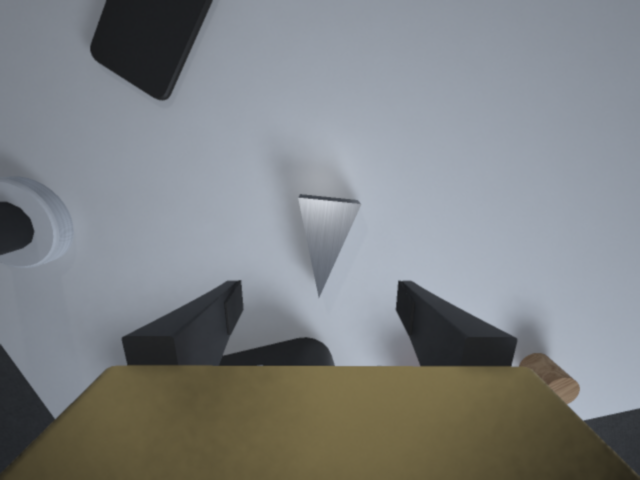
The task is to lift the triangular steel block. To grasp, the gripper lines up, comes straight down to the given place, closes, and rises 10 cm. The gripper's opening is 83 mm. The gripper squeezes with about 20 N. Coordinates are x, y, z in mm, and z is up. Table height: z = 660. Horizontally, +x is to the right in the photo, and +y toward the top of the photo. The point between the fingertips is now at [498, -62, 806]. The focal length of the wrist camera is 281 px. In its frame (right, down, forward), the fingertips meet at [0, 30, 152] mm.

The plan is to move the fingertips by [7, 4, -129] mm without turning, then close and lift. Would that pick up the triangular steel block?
Yes

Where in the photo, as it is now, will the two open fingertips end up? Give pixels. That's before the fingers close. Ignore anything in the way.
[284, 229] and [369, 229]

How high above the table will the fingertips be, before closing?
17 mm

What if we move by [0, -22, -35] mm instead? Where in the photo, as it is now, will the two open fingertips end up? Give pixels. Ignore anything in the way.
[258, 299] and [380, 300]

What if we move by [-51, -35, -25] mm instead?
[179, 324] and [305, 325]

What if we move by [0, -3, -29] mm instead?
[254, 277] and [384, 278]

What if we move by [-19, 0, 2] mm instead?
[205, 296] and [361, 297]

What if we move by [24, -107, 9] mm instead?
[291, 458] and [426, 458]

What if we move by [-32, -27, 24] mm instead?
[167, 367] and [338, 367]

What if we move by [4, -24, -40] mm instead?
[267, 298] and [385, 299]

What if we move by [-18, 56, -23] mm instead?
[213, 186] and [361, 186]
